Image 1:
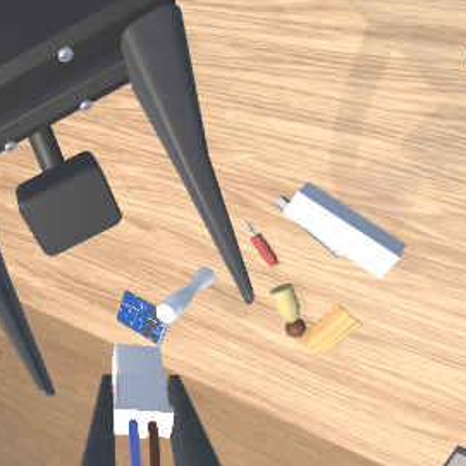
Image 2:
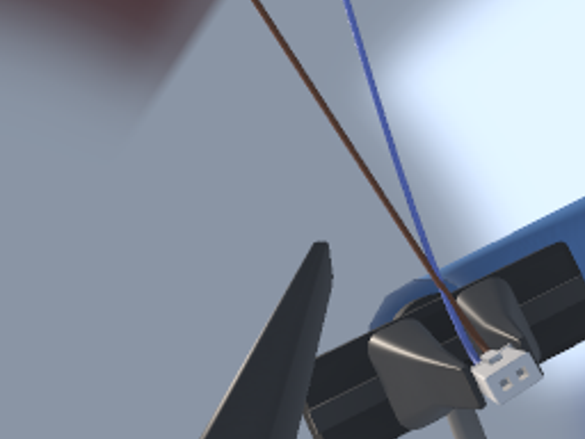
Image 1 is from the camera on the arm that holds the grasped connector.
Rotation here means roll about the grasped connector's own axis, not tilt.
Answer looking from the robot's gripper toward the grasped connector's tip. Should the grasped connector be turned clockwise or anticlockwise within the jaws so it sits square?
Anticlockwise
